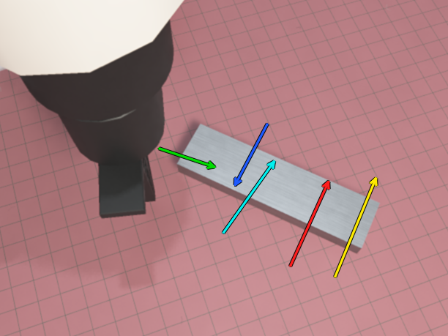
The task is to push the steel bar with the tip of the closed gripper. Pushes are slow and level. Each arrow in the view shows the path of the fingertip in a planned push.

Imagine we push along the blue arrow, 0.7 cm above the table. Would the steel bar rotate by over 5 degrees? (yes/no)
yes
